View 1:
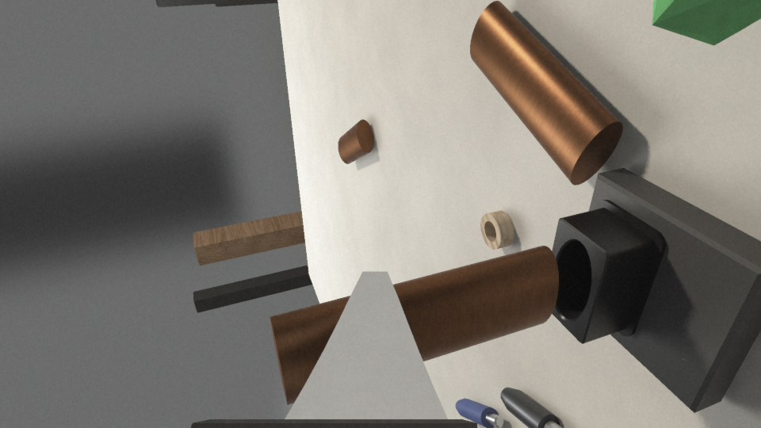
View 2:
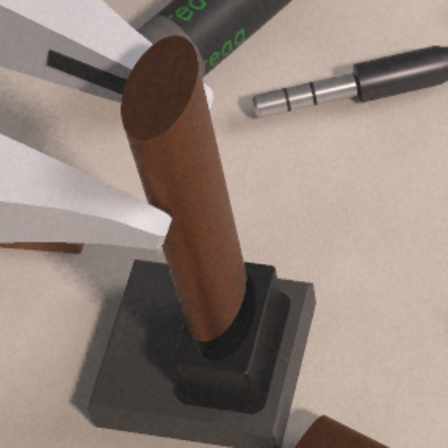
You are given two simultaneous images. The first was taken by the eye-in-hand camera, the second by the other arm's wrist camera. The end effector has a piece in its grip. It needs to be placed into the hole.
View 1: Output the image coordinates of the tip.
[540, 286]
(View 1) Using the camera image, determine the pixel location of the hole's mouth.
[570, 281]
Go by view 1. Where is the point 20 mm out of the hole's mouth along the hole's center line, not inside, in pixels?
[506, 300]
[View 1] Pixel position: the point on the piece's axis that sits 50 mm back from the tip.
[356, 339]
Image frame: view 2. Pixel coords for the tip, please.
[216, 295]
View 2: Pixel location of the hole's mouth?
[224, 313]
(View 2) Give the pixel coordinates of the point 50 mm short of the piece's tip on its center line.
[177, 151]
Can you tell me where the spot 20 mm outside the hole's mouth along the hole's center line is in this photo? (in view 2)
[211, 264]
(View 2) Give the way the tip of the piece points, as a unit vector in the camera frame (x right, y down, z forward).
[0.04, 0.43, 0.90]
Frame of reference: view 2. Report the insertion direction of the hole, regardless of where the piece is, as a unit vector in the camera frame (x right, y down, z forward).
[0.04, 0.43, 0.90]
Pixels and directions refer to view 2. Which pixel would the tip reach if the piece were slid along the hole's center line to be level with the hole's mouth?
[222, 319]
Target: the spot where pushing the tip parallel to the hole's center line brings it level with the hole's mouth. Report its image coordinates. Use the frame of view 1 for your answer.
[571, 277]
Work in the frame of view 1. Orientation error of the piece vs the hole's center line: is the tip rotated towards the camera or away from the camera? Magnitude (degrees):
0 deg
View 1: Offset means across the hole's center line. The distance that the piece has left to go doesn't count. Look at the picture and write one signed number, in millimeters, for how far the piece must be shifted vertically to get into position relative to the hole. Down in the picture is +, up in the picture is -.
+1 mm
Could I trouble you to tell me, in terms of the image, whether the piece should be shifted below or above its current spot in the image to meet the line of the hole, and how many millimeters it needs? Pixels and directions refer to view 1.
Below, 1 mm
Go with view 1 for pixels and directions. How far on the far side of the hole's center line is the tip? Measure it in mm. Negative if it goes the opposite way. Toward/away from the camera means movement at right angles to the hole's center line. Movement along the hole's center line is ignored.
-1
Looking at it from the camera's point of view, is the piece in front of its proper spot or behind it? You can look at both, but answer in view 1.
front
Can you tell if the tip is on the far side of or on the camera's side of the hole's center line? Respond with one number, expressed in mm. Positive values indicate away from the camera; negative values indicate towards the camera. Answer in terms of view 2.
-1
